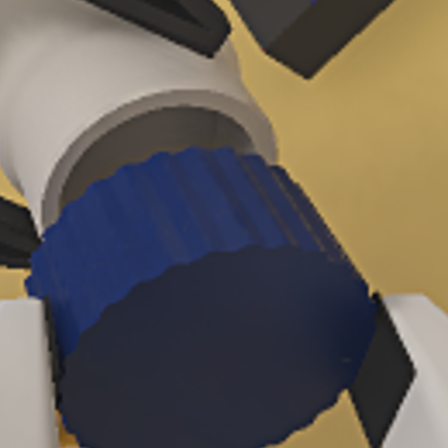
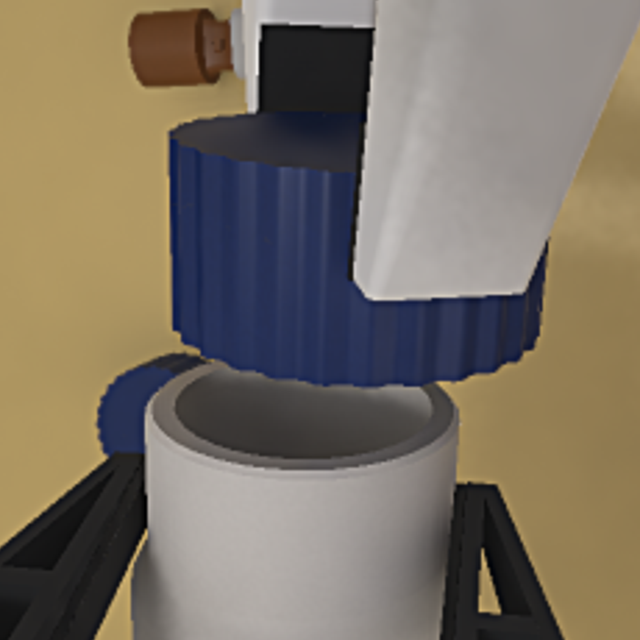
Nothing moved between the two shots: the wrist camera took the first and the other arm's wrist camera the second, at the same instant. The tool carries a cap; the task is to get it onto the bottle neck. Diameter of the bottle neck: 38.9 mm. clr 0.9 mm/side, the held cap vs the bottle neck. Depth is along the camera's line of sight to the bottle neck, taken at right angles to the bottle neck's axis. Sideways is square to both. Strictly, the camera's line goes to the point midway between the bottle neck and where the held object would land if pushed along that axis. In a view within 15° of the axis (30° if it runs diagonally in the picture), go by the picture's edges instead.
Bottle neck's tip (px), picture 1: (157,195)
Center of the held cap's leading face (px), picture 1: (166,270)
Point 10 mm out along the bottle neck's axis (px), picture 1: (177,233)
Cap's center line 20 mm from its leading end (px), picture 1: (209,360)
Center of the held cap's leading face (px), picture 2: (357,318)
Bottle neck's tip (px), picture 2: (305,402)
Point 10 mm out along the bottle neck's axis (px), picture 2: (307,326)
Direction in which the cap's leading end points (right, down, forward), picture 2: [-0.06, 0.95, 0.31]
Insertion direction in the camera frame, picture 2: [-0.05, 0.95, 0.30]
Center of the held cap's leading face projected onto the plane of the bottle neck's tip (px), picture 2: (354,401)
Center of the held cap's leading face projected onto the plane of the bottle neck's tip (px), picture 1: (145,226)
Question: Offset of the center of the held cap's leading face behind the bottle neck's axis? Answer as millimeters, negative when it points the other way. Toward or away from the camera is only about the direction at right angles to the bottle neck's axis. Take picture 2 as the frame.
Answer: 0.7
